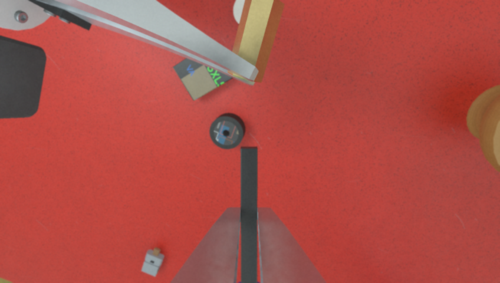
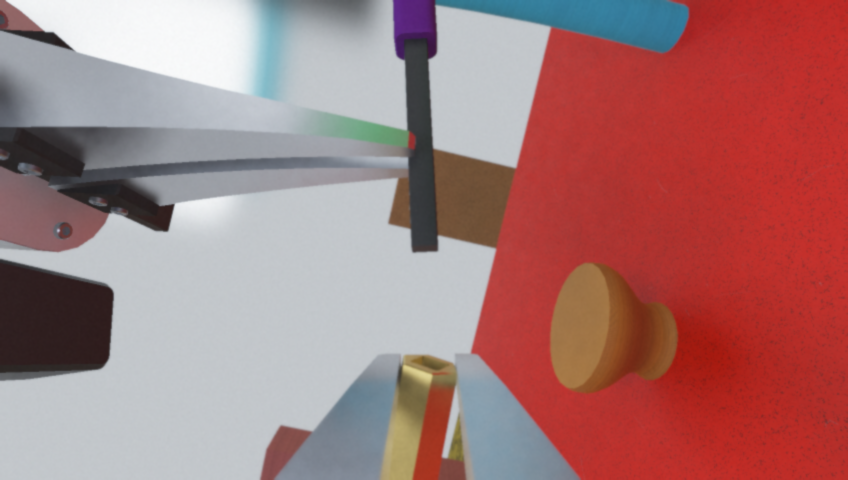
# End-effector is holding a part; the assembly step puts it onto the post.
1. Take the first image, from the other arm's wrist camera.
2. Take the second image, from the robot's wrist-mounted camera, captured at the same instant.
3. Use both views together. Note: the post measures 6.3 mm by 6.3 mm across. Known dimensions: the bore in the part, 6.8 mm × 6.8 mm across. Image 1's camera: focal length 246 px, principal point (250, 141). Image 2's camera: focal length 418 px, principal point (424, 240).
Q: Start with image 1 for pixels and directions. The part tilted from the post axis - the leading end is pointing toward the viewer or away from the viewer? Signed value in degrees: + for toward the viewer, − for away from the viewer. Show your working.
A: If it were straight, the part would be seen about 99° from end-on
It's seen about 85° from end-on
Its rear end leans 99 - 85 = 14° toward the viewer, so its leading end points away from the viewer
Answer: -14
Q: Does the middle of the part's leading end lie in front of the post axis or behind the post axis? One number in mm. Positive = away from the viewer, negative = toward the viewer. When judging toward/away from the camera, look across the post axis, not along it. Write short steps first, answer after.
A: Image 1: leading end at (244, 77), post at (249, 147)
Image 2: leading end at (430, 363), post at (425, 249)
Let g be the gap along the axis, d the offset away from image 1's camera, and s the offset to the right in image 1
s ≈ -1.8 mm
In image 1 it looks 25.7 mm out along the axis: 0.99 g + 0.12 d = 25.7
In image 2 it looks 0.0 mm across the axis (right is positive): 1.0 d + 0.02 s = 0.0
Solving: g = 26.0 mm, d = 0.0 mm
Answer: 0.0
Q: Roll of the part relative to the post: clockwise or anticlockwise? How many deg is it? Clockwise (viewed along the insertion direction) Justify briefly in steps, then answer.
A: Across its leading end, its midline runs from (229, 74) to (257, 81)
Matched to the post, that would run from (229, 73) to (259, 82)
So it's rolled about 24° anticlockwise
Answer: Anticlockwise, 24°
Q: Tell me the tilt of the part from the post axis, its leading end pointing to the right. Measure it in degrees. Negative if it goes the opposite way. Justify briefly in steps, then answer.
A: Leading end at (244, 77)
20 mm back along its center line: (259, 20)
If it were straight, that would be at (244, 21)
The difference has a component of 15.4 px to the right
At about 2.84 px/mm, that's 15.4 / 2.84 = 5.4 mm
Its rear end leans asin(5.4 / 20) = 16° that way, so its leading end points to the left
Answer: -16
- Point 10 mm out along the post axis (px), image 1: (249, 121)
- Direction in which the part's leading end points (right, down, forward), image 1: [-0.27, 0.91, 0.32]
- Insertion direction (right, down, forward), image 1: [0.00, 1.00, 0.09]
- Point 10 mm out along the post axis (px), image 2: (426, 291)
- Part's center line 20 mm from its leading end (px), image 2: (412, 453)
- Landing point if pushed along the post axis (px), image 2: (424, 247)
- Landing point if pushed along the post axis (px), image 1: (244, 147)
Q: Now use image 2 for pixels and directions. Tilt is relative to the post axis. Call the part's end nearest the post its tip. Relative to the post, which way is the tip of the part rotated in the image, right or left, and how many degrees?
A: Right, 13 degrees
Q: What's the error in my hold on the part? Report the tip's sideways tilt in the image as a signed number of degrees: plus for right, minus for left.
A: 13°
